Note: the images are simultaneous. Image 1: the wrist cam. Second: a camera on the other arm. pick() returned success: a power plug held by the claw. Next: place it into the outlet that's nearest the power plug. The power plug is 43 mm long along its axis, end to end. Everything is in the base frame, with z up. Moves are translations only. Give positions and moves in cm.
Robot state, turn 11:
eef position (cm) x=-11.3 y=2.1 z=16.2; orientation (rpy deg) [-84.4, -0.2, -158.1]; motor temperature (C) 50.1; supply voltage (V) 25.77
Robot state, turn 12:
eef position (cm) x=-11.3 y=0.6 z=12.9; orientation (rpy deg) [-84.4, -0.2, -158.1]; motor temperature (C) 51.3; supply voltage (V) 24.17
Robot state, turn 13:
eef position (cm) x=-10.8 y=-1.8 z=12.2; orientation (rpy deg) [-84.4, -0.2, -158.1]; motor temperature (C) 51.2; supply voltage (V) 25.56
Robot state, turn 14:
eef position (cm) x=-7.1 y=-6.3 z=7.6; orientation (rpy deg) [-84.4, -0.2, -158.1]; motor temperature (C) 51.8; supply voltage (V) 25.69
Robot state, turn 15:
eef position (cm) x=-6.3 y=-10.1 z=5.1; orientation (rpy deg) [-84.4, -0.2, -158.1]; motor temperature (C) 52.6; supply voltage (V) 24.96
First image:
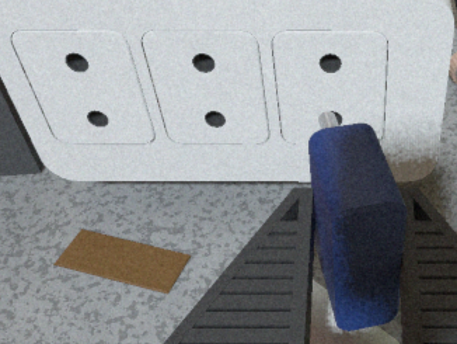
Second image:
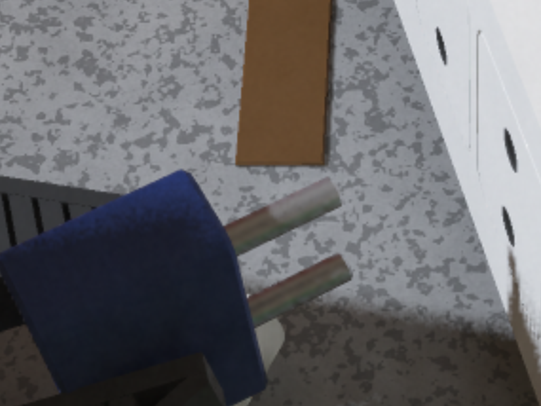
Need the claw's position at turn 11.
x=-11.3 y=2.1 z=16.2
